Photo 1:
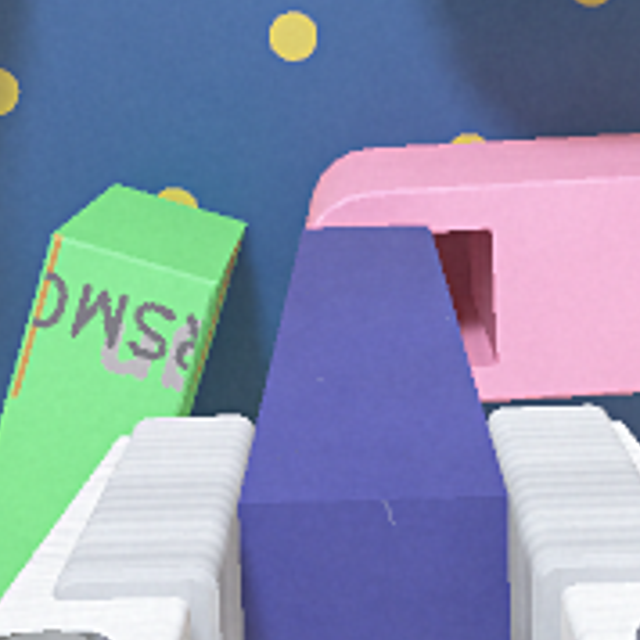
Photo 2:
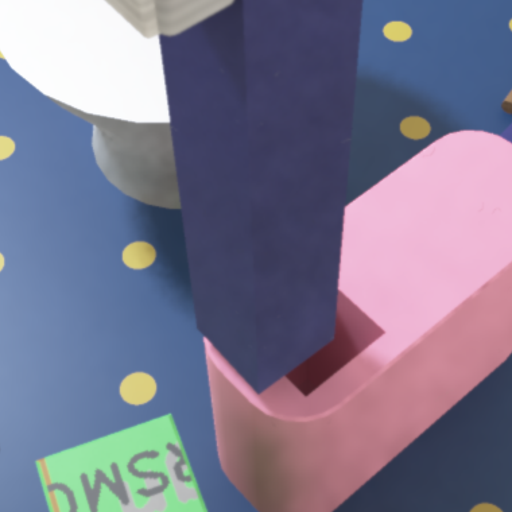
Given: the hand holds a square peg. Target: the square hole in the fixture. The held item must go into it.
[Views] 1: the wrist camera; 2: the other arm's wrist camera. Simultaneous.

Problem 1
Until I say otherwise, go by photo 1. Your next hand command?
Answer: Move the square peg 8.0 mm to the right and 2.6 mm toward the bottom of the picture. Then slide it straight in.
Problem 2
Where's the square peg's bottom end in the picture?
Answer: (367, 287)
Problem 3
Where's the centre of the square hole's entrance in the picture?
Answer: (424, 301)
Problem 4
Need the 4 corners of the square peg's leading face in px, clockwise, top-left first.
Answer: (303, 227), (429, 224), (431, 347), (307, 350)
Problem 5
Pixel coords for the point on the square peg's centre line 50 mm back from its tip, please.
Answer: (370, 395)
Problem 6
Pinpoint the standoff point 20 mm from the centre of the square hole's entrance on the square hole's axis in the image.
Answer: (432, 337)
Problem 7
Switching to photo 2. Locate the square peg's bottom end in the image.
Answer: (265, 333)
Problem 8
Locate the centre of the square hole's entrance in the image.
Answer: (309, 328)
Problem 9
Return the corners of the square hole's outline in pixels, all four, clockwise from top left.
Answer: (232, 324), (312, 265), (386, 332), (305, 397)
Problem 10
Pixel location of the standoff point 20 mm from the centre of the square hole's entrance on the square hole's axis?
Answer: (312, 266)
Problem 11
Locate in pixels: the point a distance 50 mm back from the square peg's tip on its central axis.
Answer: (260, 146)
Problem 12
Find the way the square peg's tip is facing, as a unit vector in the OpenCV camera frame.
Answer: [-0.01, 0.54, 0.84]
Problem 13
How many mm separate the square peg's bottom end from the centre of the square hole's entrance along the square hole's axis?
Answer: 3.1 mm
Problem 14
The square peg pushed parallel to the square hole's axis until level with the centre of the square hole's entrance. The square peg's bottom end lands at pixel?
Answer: (265, 342)
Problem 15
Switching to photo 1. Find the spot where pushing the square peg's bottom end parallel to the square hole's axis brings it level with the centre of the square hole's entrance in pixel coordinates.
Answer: (367, 283)
